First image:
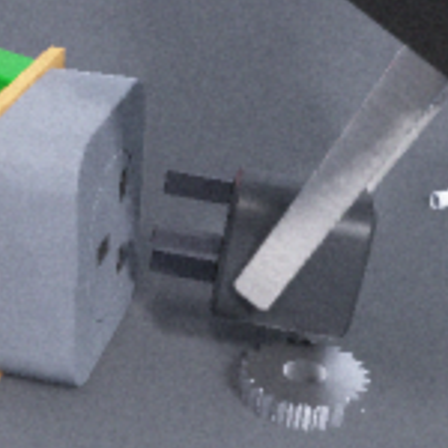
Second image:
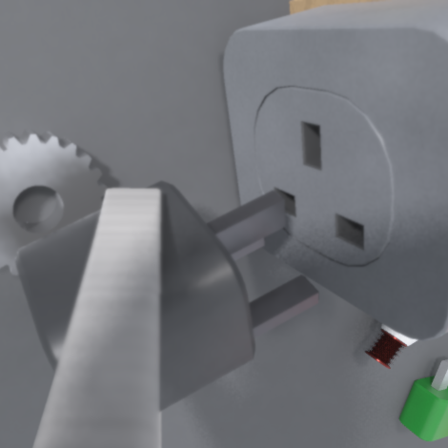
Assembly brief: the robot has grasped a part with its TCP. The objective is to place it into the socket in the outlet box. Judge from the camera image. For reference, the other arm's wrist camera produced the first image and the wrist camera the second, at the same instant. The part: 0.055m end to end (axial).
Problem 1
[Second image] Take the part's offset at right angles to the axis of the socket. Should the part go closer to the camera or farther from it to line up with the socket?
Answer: Closer

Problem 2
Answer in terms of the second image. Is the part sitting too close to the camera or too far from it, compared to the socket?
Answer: Too far

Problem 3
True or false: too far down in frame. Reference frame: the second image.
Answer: True

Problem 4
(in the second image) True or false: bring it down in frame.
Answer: False

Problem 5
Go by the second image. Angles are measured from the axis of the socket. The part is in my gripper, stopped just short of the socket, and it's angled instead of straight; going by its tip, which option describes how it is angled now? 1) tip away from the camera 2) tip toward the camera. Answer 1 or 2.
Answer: 2

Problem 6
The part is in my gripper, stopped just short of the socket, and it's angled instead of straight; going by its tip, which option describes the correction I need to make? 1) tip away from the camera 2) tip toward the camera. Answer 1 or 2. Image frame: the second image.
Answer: 1

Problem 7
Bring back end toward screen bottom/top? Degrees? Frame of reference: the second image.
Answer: Toward screen top, 4°

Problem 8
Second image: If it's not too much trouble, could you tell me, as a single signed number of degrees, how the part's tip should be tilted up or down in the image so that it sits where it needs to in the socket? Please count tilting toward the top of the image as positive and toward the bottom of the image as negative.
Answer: -4°

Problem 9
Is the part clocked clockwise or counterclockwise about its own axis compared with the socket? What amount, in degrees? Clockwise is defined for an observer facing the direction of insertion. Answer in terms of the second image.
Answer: 15° clockwise

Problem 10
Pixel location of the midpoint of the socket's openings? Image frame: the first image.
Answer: [111, 237]

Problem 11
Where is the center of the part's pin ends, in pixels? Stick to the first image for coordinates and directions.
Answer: [155, 227]

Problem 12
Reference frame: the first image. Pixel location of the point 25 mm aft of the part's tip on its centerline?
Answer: [246, 243]

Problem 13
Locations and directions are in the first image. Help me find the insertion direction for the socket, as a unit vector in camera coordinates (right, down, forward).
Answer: [-0.95, -0.21, 0.23]

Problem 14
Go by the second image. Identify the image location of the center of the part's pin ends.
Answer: [282, 231]

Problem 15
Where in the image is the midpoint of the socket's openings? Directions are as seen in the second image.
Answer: [312, 177]

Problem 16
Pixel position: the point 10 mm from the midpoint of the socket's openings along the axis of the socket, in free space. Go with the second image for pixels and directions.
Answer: [276, 192]

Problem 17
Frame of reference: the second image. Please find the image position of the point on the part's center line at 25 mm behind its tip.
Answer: [186, 281]

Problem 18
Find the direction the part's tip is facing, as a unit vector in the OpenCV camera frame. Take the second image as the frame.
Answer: [0.88, -0.45, 0.15]

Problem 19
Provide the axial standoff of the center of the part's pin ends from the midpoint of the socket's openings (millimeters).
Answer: 9.5

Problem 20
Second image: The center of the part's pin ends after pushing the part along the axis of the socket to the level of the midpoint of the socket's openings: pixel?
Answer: [314, 216]

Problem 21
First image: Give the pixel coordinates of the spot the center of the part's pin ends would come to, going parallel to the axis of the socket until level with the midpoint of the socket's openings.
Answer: [122, 221]

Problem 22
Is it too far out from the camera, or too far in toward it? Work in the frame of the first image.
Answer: Too far out from the camera, 8.7 mm.
